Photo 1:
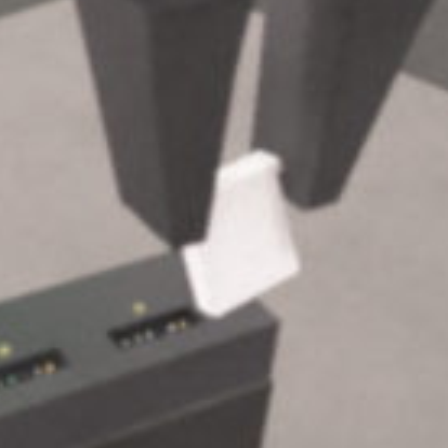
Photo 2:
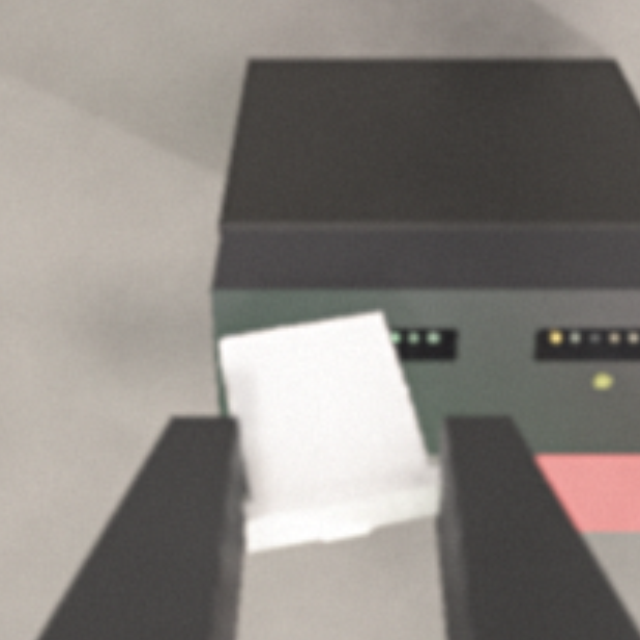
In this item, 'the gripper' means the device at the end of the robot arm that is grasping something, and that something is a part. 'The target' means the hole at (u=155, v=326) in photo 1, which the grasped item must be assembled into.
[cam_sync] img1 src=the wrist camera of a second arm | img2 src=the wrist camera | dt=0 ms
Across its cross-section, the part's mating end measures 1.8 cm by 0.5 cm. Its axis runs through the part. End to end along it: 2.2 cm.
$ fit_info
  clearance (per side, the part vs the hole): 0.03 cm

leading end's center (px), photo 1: [249, 289]
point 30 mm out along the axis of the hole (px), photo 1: [170, 190]
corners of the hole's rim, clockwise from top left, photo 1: [104, 331], [189, 304], [206, 321], [120, 350]
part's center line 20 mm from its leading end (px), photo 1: [224, 190]
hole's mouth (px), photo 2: [385, 345]
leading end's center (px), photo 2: [301, 338]
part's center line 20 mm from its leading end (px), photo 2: [342, 498]
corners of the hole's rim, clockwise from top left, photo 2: [312, 327], [459, 327], [457, 362], [312, 362]
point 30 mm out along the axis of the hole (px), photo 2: [395, 529]
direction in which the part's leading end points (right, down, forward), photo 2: [-0.22, -0.67, 0.71]
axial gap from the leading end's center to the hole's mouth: 14 mm
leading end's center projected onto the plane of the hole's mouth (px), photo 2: [305, 268]
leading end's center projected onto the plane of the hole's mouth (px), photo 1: [239, 349]
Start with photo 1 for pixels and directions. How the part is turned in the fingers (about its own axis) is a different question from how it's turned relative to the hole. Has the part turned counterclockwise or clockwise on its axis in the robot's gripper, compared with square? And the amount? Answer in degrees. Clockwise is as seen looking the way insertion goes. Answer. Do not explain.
clockwise, 2°
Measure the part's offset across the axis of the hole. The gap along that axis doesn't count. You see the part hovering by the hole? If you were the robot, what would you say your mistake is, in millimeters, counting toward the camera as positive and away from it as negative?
+3 mm
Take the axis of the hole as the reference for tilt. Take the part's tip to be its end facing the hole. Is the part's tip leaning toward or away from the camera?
It's leaning toward the camera.
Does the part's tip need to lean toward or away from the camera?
It needs to lean away from the camera.
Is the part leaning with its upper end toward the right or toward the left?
Its upper end is leaning toward the left.
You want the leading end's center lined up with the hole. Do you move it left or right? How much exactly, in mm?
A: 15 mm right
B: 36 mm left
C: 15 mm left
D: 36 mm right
C
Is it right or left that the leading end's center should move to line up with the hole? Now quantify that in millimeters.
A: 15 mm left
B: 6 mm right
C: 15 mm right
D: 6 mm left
A
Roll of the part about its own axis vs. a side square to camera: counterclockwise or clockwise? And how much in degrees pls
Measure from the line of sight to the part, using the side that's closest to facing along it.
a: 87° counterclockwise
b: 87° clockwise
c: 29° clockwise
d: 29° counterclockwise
d
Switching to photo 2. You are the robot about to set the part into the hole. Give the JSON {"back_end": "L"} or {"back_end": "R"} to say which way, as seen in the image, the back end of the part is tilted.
{"back_end": "R"}
